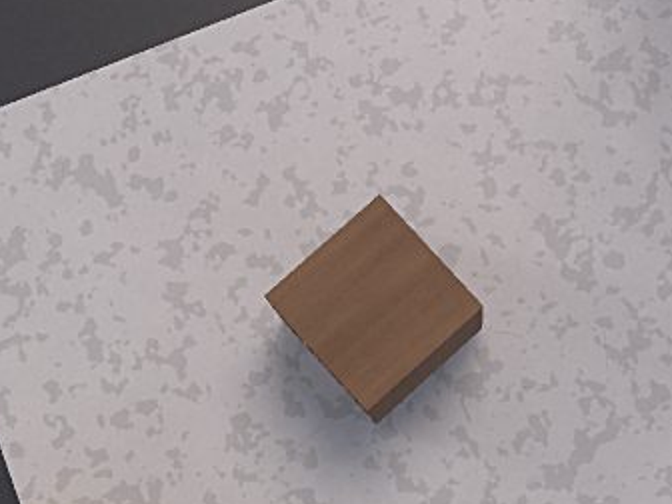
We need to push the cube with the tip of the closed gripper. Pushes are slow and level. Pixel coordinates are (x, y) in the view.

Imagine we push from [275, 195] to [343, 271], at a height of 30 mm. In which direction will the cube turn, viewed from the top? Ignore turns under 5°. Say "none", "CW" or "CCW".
none
